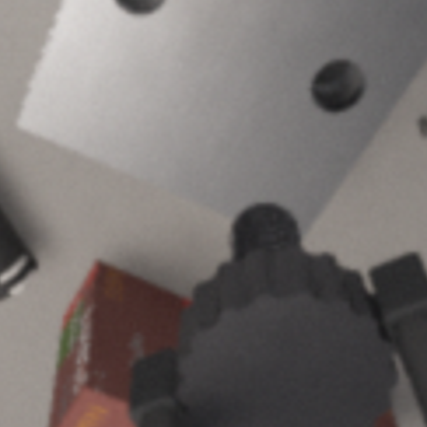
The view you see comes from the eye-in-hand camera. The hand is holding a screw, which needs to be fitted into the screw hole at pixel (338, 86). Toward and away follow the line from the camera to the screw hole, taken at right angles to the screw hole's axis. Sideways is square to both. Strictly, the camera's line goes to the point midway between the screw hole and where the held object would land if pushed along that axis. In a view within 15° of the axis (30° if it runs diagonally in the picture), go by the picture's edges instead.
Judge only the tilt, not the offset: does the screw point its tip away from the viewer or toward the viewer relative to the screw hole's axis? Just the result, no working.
Away
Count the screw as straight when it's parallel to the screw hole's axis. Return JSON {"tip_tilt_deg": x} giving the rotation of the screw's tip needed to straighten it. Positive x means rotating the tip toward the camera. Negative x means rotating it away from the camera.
{"tip_tilt_deg": 4.1}
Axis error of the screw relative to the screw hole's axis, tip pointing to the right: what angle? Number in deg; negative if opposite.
0.6
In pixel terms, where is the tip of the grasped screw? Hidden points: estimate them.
(263, 232)
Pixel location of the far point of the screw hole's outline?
(344, 111)
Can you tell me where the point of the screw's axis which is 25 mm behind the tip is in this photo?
(272, 289)
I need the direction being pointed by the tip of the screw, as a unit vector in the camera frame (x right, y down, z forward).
[0.02, -0.59, 0.81]
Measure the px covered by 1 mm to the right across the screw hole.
3.5
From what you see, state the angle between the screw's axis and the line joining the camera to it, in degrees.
28.3
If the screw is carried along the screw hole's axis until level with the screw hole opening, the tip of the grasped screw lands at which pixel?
(238, 102)
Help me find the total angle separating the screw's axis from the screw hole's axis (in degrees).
4.1
